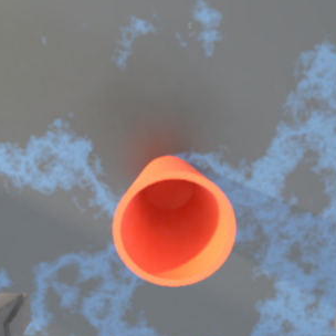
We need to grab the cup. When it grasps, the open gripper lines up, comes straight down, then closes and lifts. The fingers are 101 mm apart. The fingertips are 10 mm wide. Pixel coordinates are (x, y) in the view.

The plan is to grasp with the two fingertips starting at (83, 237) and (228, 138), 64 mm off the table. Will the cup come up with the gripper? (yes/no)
yes
